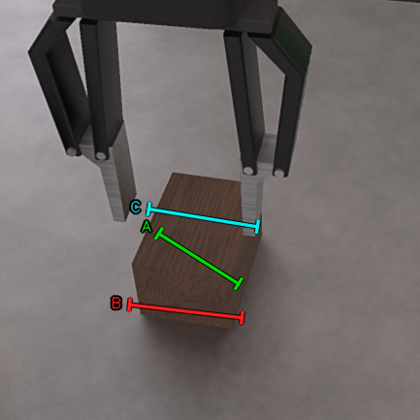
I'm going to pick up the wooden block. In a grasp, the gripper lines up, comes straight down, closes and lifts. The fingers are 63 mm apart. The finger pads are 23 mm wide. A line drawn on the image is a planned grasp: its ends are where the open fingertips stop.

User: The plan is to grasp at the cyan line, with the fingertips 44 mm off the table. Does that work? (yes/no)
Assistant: no
